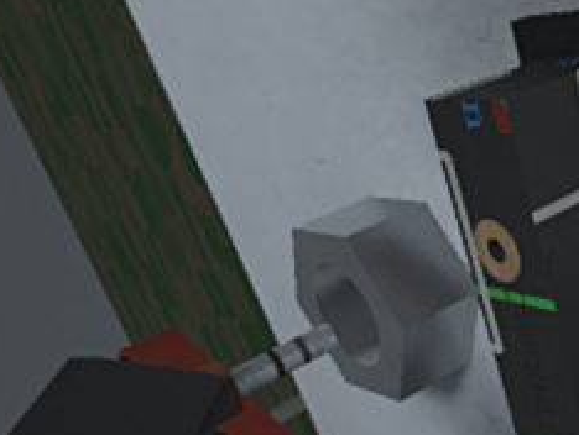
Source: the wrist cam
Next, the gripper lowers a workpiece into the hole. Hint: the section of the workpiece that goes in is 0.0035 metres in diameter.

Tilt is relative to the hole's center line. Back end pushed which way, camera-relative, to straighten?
Toward the camera.

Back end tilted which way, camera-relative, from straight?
Away from the camera.

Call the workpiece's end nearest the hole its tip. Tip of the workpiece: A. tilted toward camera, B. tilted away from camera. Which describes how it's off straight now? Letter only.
A
